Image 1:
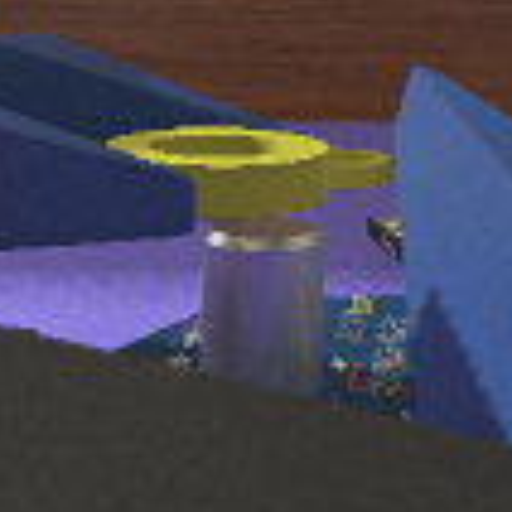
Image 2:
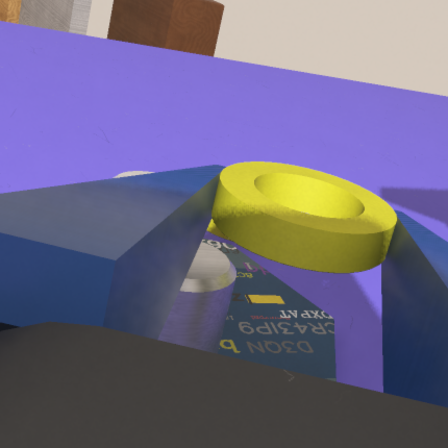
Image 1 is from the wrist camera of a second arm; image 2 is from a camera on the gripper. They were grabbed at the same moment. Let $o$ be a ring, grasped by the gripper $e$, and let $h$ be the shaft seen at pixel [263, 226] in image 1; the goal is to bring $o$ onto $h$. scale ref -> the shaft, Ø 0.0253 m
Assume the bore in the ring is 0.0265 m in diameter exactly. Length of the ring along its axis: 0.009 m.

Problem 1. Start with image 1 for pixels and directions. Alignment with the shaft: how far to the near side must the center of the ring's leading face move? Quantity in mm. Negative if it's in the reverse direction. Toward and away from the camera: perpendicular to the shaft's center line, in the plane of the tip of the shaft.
-22.9
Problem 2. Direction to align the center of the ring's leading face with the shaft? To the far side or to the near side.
Far side
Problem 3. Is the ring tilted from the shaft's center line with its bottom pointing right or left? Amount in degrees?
0°
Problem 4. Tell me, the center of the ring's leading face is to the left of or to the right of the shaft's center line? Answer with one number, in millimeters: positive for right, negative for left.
-9.6
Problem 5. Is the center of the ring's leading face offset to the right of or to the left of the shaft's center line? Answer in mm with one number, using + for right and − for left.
-9.6
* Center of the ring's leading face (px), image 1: (215, 194)
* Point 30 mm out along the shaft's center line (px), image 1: (266, 82)
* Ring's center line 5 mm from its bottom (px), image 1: (216, 168)
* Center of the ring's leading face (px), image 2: (300, 230)
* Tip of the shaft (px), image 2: (184, 256)
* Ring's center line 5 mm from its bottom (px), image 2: (305, 211)
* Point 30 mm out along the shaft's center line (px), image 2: (211, 134)
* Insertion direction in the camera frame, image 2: [-0.26, 0.93, 0.25]
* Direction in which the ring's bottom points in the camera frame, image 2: [-0.26, 0.93, 0.25]
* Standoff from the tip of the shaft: 11.3 mm
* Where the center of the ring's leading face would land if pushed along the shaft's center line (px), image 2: (288, 273)
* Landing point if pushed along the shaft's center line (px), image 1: (214, 253)
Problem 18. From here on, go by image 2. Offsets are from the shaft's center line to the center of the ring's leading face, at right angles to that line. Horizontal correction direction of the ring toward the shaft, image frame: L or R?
L
